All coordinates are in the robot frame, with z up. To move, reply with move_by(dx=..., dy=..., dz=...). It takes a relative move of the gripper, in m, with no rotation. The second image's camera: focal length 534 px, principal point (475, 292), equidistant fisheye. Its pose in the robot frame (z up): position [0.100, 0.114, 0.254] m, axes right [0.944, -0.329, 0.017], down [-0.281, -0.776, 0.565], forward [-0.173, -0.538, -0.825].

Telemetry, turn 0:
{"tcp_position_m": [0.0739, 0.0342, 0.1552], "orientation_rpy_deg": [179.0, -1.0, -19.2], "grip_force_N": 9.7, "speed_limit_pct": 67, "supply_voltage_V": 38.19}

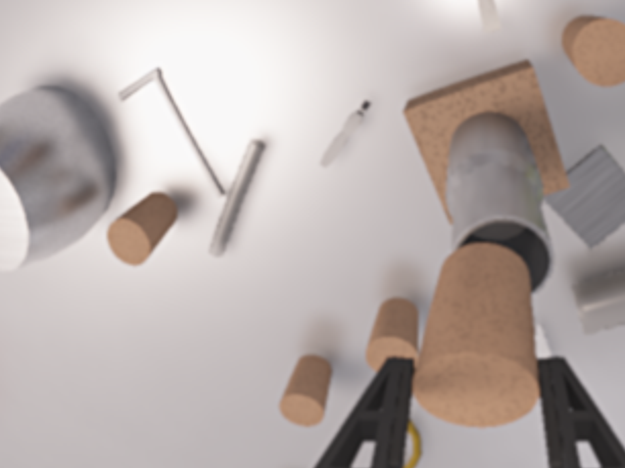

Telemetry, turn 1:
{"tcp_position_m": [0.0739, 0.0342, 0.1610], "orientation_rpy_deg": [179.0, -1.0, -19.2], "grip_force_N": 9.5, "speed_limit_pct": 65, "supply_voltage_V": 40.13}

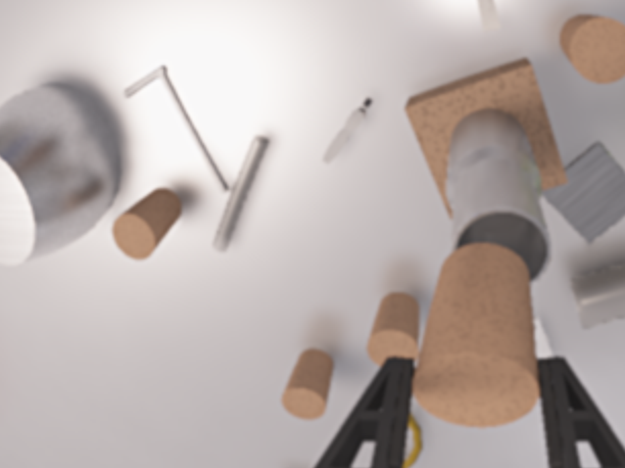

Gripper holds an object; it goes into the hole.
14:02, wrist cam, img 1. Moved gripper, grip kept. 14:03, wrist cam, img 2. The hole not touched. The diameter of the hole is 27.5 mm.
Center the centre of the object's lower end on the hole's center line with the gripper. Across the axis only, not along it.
move_by(dx=0.0052, dy=-0.0020, dz=0.0000)

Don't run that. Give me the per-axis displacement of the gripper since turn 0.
[0.0000, 0.0000, 0.0058]

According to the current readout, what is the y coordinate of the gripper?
0.0342 m

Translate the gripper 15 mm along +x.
move_by(dx=0.0150, dy=0.0000, dz=0.0000)
